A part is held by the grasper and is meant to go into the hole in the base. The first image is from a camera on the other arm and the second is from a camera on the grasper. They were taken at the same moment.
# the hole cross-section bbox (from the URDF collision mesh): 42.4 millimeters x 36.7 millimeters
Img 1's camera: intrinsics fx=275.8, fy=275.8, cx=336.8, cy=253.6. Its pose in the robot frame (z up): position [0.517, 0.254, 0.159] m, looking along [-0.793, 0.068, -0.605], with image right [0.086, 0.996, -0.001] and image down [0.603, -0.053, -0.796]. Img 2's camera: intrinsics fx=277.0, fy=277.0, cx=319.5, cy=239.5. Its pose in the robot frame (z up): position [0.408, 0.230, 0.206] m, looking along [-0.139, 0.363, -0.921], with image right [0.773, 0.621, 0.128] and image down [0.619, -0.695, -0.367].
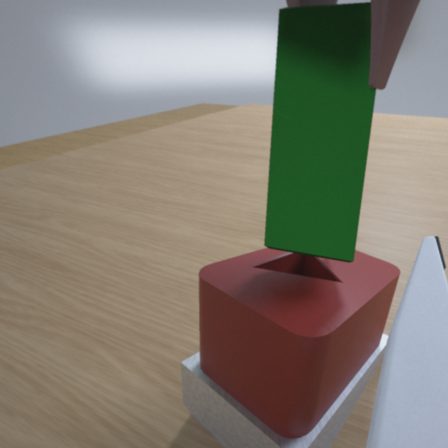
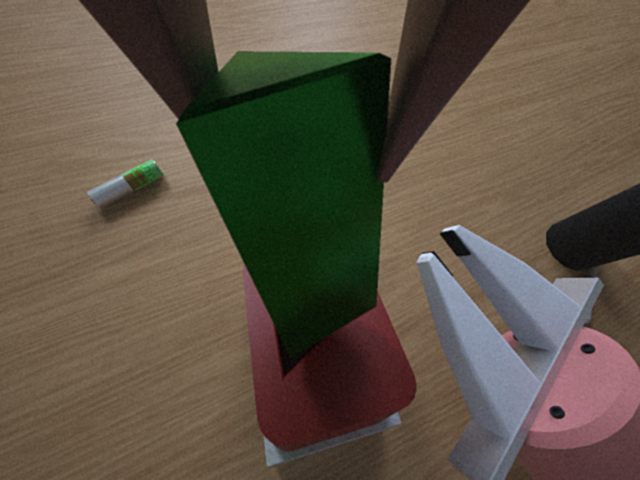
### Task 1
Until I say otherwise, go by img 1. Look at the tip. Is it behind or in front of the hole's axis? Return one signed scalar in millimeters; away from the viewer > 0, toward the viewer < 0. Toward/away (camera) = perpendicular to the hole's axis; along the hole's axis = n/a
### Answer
-5.6
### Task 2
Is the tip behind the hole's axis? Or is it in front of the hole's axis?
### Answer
in front
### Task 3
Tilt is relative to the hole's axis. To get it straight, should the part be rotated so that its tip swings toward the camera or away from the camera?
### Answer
Away from the camera
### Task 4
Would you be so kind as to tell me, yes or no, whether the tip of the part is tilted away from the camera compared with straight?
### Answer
No
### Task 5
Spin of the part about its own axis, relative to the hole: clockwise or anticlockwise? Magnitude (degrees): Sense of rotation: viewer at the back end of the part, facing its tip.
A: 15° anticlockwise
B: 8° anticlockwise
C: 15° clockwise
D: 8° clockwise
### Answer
C
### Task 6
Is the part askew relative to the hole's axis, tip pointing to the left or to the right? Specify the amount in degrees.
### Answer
3° right
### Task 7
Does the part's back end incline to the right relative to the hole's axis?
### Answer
no
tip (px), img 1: (316, 251)
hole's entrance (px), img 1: (300, 263)
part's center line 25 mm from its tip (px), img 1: (321, 198)
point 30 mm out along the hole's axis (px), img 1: (307, 205)
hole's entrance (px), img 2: (301, 322)
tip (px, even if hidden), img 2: (321, 310)
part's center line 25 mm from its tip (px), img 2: (314, 277)
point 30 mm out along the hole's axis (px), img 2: (301, 291)
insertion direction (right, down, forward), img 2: [-0.05, 0.64, 0.77]
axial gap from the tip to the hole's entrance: 10.0 mm
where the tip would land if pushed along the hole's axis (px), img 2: (320, 319)
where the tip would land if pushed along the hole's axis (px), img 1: (313, 270)
